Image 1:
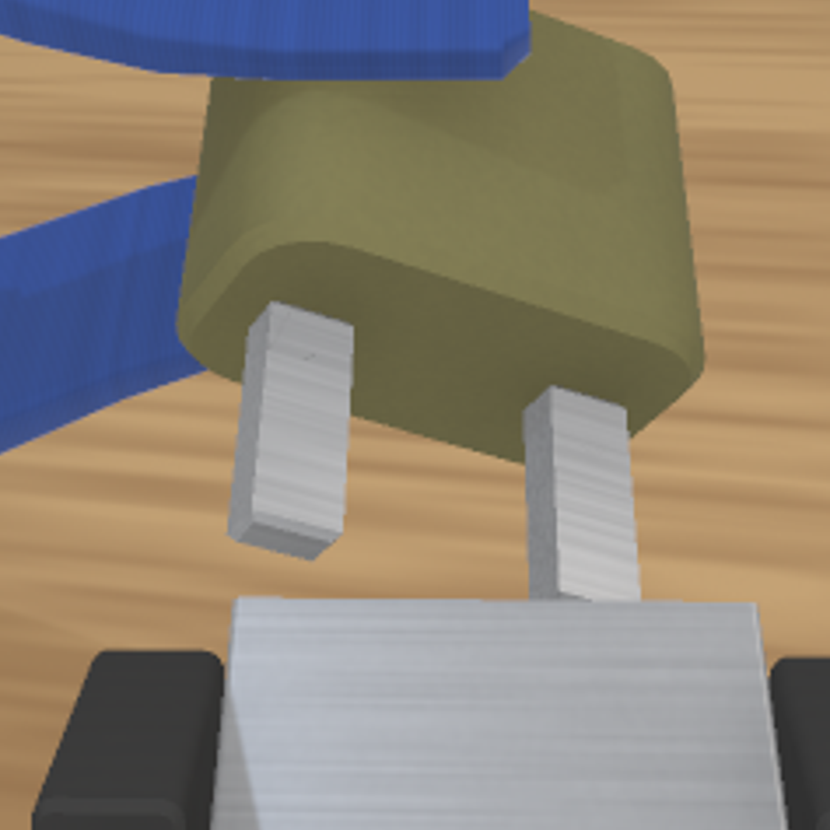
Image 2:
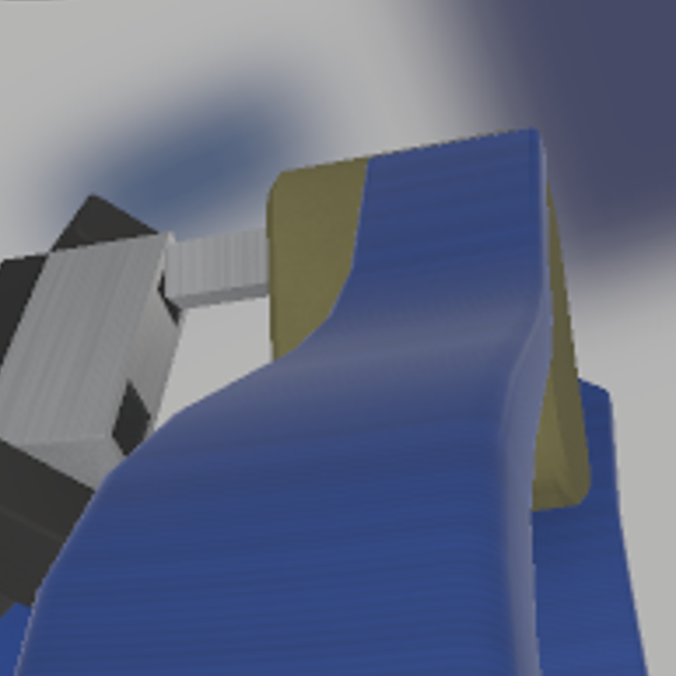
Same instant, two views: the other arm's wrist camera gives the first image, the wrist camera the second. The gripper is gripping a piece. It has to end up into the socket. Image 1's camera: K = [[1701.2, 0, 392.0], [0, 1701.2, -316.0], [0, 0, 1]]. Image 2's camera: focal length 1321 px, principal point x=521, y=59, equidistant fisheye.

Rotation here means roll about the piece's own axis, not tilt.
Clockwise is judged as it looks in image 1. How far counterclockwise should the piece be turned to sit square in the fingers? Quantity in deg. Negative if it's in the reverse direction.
+29
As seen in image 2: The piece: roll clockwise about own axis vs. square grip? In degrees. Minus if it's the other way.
-29
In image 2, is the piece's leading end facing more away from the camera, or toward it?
away
